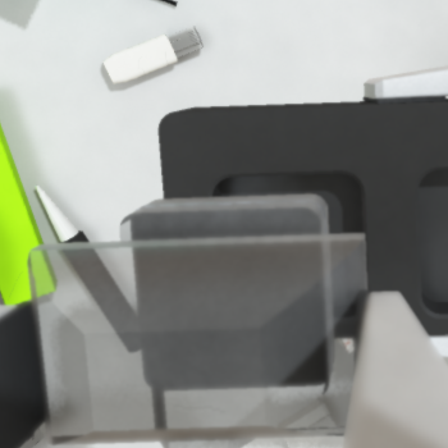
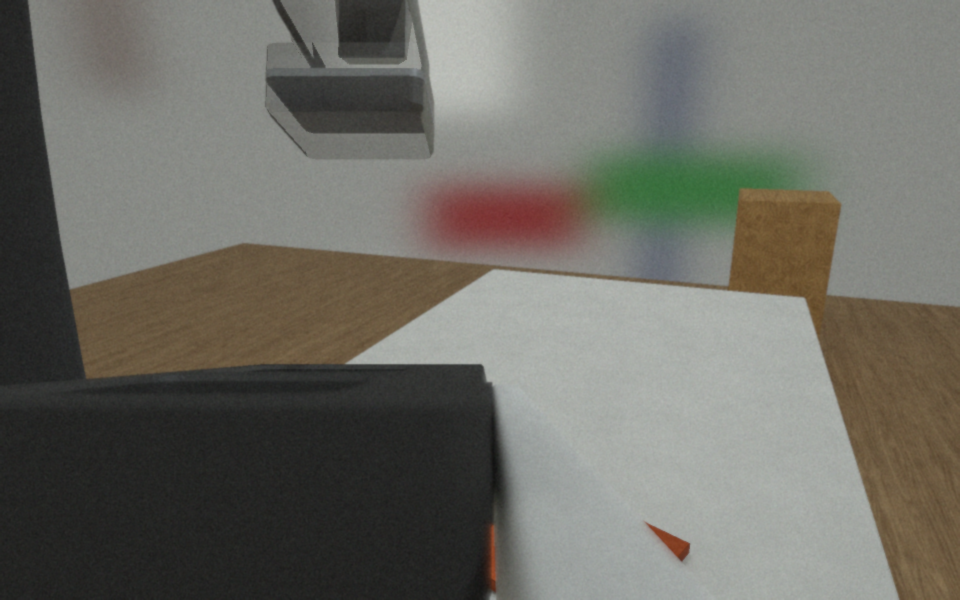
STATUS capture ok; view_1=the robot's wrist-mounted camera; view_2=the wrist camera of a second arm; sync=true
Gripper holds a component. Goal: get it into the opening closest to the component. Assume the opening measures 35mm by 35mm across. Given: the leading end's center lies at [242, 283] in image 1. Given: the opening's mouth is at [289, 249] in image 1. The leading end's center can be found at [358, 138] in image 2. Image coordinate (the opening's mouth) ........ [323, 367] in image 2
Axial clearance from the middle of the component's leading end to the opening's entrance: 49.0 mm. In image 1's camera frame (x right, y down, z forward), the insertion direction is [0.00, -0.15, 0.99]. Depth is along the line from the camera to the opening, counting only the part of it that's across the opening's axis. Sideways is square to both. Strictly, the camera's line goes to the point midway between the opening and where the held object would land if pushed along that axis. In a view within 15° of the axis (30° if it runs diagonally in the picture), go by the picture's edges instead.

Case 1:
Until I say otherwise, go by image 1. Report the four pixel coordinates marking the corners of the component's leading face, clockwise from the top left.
[150, 202], [323, 196], [331, 361], [164, 366]

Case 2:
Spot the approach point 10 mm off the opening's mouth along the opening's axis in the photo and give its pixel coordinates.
[283, 260]

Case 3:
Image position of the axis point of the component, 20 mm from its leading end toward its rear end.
[215, 322]

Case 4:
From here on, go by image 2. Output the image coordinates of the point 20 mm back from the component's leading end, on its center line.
[359, 48]

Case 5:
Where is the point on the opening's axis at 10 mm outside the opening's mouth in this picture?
[324, 319]

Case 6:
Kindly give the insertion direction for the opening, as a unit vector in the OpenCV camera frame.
[0.00, 1.00, -0.08]

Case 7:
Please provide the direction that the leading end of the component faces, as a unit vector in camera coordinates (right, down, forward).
[0.00, 1.00, -0.08]

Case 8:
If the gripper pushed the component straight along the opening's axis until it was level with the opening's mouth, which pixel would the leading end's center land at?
[354, 367]

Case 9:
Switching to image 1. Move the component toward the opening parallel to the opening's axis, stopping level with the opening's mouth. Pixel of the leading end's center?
[283, 223]

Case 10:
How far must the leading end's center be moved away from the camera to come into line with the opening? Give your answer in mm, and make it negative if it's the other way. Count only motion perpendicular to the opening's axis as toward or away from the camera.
5

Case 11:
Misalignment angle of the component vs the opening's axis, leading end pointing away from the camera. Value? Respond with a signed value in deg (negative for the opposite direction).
0

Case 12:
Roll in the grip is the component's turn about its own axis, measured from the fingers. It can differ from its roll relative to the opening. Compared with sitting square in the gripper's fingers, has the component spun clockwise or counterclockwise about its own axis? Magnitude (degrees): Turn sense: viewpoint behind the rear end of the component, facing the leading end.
0°
